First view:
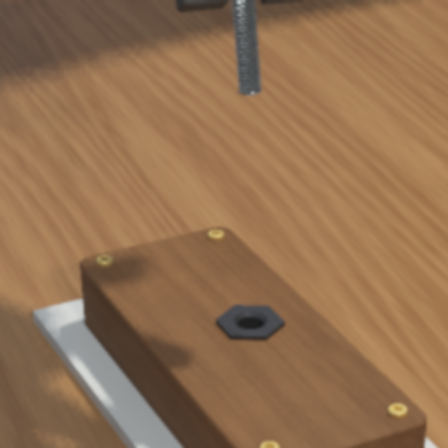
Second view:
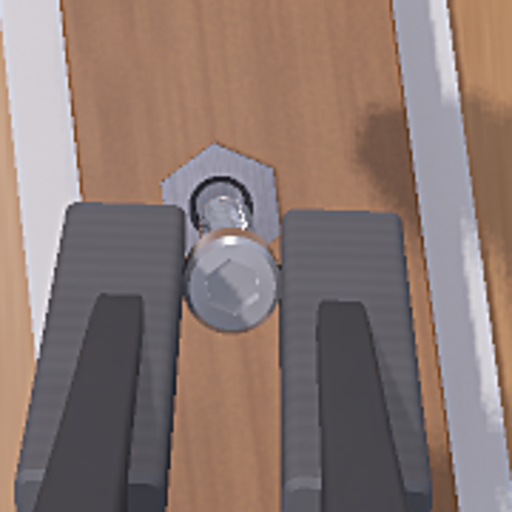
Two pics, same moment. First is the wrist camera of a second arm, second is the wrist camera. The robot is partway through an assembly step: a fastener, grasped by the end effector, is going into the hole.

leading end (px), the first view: (250, 92)

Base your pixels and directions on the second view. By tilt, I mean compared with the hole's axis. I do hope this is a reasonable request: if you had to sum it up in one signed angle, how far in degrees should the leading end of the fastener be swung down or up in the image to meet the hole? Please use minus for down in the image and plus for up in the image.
-10°
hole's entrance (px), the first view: (250, 320)
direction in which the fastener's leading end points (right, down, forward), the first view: [0.06, 0.90, 0.44]

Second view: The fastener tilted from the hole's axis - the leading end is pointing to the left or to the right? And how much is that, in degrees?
1° left

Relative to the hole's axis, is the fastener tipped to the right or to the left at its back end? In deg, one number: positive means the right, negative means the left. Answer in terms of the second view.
1
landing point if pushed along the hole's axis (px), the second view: (220, 203)
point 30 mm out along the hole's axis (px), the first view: (249, 200)
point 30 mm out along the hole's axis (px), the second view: (223, 218)
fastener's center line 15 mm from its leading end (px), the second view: (229, 259)
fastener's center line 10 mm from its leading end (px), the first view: (246, 43)
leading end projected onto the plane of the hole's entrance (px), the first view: (251, 321)
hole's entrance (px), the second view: (220, 208)

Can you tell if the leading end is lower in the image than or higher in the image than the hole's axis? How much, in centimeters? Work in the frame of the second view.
0.1 cm higher

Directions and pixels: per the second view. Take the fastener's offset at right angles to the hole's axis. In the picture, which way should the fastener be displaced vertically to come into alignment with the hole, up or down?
Down
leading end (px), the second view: (225, 221)
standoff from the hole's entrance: 5.5 cm

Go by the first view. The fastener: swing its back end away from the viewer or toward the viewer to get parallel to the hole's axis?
toward
